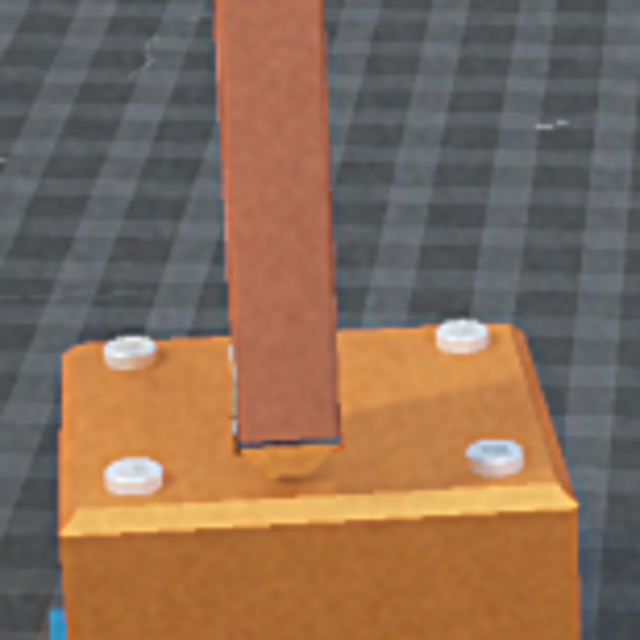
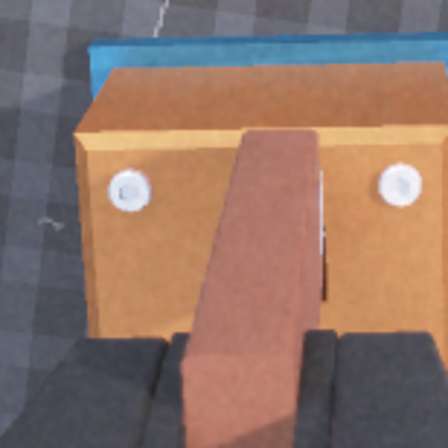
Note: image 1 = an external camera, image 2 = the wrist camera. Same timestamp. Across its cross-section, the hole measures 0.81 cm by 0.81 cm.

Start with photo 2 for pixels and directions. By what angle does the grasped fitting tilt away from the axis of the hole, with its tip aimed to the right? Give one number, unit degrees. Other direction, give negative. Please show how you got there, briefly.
Tip at (285, 188)
50 mm back along its center line: (246, 440)
If it were straight, that would be at (243, 440)
The difference has a component of 2.4 px to the right
At about 14.9 px/mm, that's 2.4 / 14.9 = 0.2 mm
Its tail end leans asin(0.2 / 50) = 0° that way
Final answer: 0
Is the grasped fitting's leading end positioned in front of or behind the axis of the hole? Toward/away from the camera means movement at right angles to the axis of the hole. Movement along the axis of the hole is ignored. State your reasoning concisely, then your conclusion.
Photo 2: tip at (285, 188), hole at (285, 265)
Photo 1: tip at (288, 468), hole at (287, 432)
Let g be the gap along the axis, d the offset away from photo 2's camera, and s the offset to the right in photo 2
s ≈ -1.2 mm
In photo 2 it looks -7.5 mm out along the axis: 0.39 g + 0.92 d + 0.01 s = -7.5
In photo 1 it looks -2.7 mm out along the axis: 0.93 g + 0.37 d + 0.05 s = -2.7
Solving: g = 0.5 mm, d = -8.3 mm
Final answer: in front
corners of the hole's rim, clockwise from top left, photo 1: (231, 414), (337, 409), (344, 449), (235, 455)
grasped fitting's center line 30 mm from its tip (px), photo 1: (270, 72)
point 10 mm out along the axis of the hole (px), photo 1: (282, 307)
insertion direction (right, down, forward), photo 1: [0.01, 0.91, 0.41]
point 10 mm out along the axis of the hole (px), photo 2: (279, 307)
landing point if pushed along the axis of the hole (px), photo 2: (286, 186)
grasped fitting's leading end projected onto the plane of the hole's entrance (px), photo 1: (288, 475)
